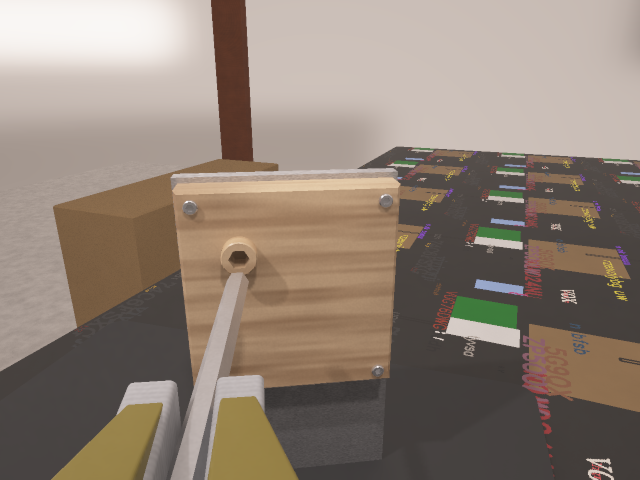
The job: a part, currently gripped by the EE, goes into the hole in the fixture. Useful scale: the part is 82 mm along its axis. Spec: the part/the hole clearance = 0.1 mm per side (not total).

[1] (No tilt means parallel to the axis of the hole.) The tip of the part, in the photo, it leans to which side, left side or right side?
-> right

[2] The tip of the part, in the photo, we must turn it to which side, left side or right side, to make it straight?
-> left

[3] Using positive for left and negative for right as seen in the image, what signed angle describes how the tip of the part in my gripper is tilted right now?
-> -4°

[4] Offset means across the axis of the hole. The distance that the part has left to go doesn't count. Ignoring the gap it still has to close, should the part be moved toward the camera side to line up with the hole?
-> Yes

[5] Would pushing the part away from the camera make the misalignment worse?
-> Yes

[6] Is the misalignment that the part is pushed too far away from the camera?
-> Yes

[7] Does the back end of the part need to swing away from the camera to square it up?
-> No

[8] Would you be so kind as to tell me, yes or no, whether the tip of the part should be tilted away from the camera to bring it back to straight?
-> Yes

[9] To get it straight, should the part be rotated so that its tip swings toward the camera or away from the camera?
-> Away from the camera
